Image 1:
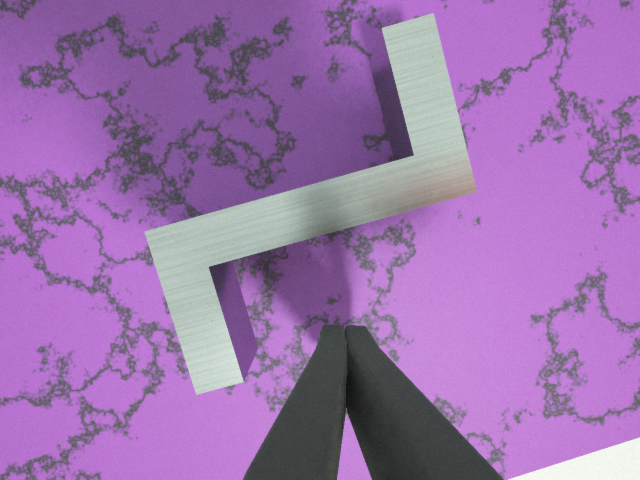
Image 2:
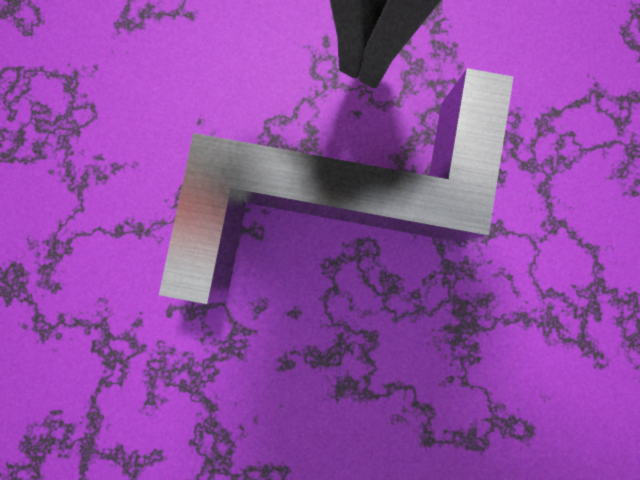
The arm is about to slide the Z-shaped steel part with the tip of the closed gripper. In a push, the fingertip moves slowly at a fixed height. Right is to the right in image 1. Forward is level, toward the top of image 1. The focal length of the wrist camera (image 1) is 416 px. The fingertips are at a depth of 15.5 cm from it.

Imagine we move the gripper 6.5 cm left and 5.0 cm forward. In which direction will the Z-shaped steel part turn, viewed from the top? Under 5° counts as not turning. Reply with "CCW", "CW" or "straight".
CW

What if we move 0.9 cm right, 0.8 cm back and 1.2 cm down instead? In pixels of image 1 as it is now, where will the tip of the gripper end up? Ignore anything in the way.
(363, 364)
